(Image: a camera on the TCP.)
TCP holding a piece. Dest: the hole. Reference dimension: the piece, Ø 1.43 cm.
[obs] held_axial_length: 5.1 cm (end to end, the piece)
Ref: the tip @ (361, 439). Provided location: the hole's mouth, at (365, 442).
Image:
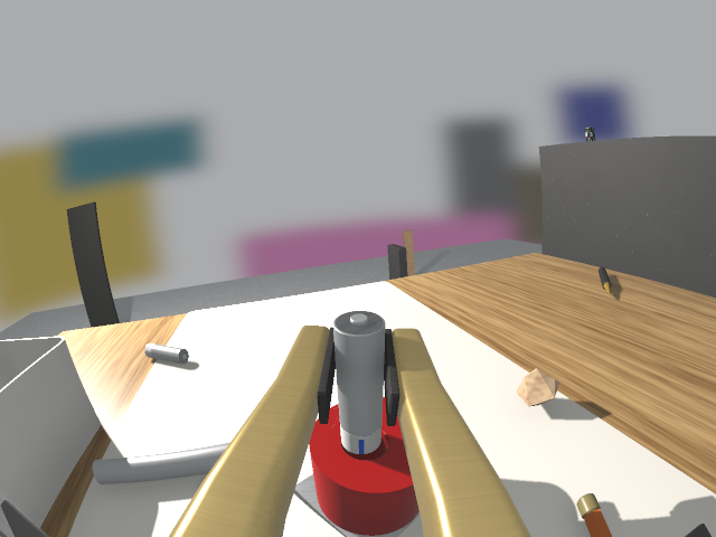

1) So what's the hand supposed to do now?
Move the piece 1.7 mm to the right. Then push it straight in.
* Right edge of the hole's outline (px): (388, 442)
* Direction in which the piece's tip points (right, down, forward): [0.02, 0.94, 0.33]
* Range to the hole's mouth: 11.8 cm
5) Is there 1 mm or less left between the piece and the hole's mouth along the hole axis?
Yes
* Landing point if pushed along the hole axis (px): (361, 440)
